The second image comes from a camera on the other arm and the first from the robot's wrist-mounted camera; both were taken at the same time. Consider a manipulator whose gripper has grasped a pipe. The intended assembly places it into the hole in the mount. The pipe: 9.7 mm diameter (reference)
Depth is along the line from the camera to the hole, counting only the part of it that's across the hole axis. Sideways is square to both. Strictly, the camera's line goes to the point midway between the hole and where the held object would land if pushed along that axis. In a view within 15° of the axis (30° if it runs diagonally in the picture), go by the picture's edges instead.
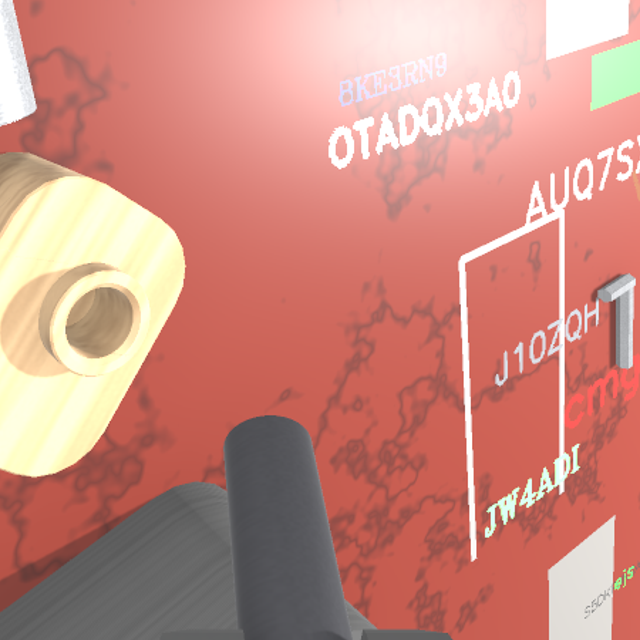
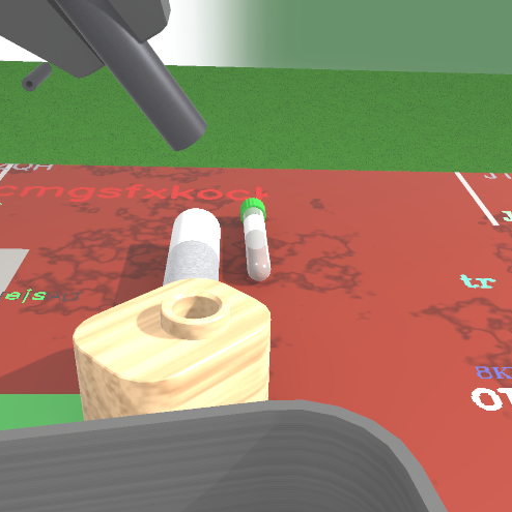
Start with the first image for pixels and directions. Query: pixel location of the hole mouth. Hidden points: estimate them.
(102, 324)
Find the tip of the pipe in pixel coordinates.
(267, 447)
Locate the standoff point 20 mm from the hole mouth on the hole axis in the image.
(165, 374)
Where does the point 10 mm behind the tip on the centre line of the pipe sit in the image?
(278, 527)
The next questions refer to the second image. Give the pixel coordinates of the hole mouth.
(195, 304)
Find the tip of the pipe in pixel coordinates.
(189, 135)
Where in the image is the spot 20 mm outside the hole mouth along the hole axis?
(192, 232)
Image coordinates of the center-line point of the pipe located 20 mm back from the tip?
(133, 62)
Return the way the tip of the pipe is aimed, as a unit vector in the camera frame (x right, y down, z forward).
[0.49, 0.61, 0.62]
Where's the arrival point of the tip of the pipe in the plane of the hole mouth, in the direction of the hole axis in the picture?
(194, 301)
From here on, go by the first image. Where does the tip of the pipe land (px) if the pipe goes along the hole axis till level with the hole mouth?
(99, 318)
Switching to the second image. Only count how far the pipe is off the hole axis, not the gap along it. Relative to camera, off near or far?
Far
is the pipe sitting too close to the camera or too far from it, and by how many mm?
too far from the camera, 1.4 mm
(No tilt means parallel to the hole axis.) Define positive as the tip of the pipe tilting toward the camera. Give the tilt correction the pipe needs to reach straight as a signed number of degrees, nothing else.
11
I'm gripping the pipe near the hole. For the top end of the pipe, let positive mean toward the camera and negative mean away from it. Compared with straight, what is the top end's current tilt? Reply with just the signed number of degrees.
11
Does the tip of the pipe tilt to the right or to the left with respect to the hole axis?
Right
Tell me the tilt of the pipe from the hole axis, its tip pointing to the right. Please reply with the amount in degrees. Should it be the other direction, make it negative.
33
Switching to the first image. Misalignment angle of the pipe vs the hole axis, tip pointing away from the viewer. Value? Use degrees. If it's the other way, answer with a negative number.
10
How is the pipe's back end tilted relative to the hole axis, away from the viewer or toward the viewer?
Toward
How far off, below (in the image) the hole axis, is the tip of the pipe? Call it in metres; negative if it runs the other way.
-0.0005
